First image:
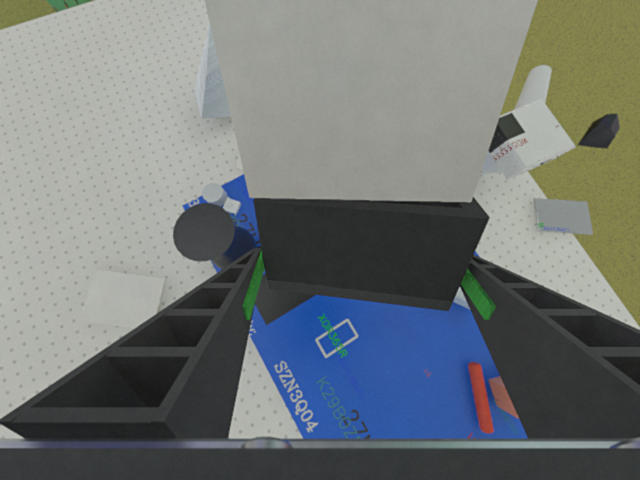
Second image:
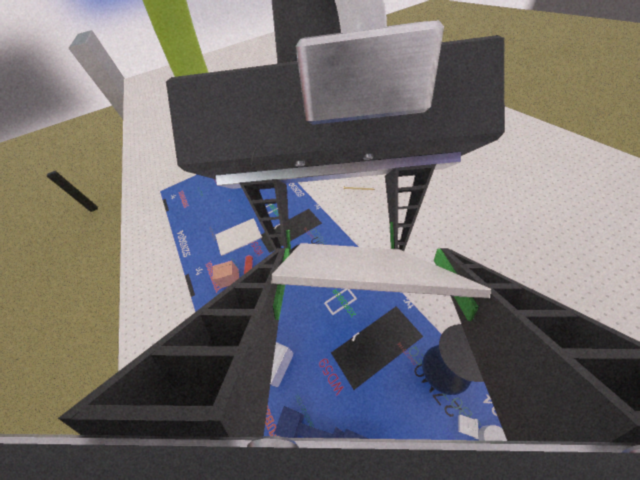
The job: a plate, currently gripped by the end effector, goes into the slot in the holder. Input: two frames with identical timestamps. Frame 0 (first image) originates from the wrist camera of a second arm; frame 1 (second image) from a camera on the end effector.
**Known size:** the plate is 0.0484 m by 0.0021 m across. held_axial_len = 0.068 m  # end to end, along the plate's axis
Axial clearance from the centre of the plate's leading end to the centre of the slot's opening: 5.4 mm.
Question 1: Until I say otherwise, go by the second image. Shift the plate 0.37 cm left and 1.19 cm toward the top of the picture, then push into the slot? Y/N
No. That move goes the wrong way. Swing the plate's back end 3° left, pivoting on its leading end. Shift the plate 0.37 cm left and 1.19 cm toward the bottom of the picture. Then guide it straight in.
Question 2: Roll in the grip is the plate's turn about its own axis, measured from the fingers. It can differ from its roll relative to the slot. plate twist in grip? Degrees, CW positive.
+4°
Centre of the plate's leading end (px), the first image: [353, 198]
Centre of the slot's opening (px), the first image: [364, 198]
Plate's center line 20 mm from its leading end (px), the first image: [356, 95]
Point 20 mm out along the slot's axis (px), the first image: [372, 118]
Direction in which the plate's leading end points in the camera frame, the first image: [0.05, 0.82, 0.57]
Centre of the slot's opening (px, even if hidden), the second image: [341, 269]
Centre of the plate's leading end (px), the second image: [349, 248]
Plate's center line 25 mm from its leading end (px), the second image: [356, 256]
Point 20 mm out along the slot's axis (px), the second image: [342, 279]
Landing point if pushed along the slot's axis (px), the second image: [349, 247]
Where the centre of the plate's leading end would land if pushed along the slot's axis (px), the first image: [351, 219]
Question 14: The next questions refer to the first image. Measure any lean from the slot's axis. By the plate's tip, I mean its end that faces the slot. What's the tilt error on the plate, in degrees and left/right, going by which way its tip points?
2° right
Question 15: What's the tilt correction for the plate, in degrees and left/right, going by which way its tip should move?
2° left
